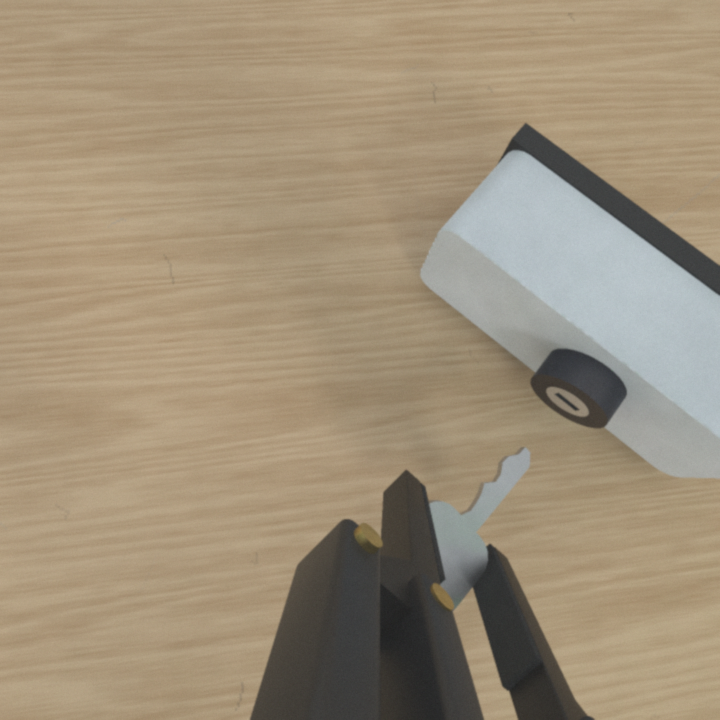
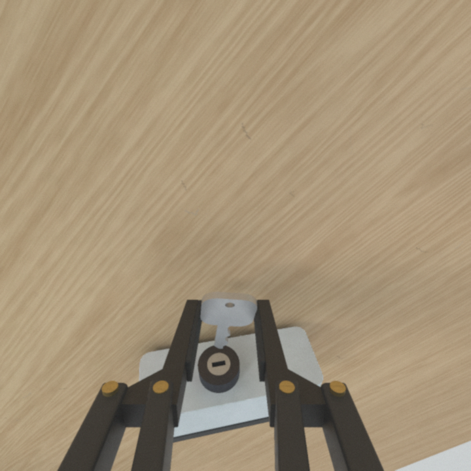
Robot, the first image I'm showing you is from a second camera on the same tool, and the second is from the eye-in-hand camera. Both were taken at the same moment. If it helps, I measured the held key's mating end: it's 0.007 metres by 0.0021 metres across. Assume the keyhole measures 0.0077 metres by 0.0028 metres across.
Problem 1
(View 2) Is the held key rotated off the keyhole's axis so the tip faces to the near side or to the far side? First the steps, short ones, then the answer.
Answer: Tip at [220, 346]
50 mm back along its center line: [231, 296]
If it were straight, that would be at [216, 285]
The difference has a component of 11.4 px to the near side
At about 1.93 px/mm, that's 11.4 / 1.93 = 5.9 mm
Its rear end leans asin(5.9 / 50) = 7° that way, so its tip points to the far side
Answer: far side

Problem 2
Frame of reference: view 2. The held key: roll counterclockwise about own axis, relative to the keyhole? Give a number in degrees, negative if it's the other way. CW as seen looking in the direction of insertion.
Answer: -11

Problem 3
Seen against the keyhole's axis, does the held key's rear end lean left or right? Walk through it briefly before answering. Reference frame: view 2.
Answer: Tip at [220, 346]
50 mm back along its center line: [231, 296]
If it were straight, that would be at [216, 285]
The difference has a component of 13.1 px right
At about 2.43 px/mm, that's 13.1 / 2.43 = 5.4 mm
Its rear end leans asin(5.4 / 50) = 6° that way, so its tip points left
Answer: right

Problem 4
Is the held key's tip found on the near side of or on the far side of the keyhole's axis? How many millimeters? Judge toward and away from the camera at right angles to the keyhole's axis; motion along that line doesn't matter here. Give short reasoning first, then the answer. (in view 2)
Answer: View 2: tip at [220, 346], keyhole at [218, 363]
View 1: tip at [525, 449], keyhole at [567, 401]
Let g be the gap along the axis, d the offset away from view 2's camera, and s the offset to the right in view 2
s ≈ 1.7 mm
In view 2 it looks 8.3 mm out along the axis: 0.44 g + 0.9 d - 0.01 s = 8.3
In view 1 it looks 17.4 mm out along the axis: 0.92 g + 0.36 d - 0.15 s = 17.4
Solving: g = 19.3 mm, d = -0.2 mm
Answer: near side, 0.2 mm

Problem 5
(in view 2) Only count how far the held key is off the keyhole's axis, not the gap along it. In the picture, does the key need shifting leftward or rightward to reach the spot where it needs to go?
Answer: It needs shifting leftward.
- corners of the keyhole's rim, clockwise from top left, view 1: [554, 393], [558, 392], [580, 409], [575, 410]
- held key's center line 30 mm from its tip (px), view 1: [458, 530]
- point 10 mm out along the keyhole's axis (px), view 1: [547, 428]
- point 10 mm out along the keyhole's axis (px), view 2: [218, 355]
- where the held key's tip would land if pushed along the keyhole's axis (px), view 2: [221, 364]
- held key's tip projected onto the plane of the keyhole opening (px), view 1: [563, 397]
